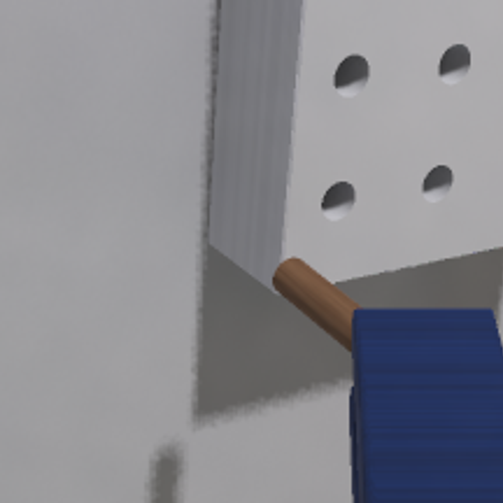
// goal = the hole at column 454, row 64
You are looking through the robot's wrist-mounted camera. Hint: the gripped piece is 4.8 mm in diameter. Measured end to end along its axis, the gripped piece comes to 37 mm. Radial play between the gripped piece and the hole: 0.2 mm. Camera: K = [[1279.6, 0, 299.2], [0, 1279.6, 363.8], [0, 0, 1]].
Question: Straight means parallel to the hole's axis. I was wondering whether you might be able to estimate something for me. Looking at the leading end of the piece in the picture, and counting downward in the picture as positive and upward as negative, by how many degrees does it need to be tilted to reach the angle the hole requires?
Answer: +2°

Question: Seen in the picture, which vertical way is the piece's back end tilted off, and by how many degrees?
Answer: Down, 2°

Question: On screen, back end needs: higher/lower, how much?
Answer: Higher, 2°

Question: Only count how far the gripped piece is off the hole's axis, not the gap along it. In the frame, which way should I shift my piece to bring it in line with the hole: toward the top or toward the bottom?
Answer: top

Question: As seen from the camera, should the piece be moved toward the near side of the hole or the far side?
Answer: far

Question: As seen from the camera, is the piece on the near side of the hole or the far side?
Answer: near
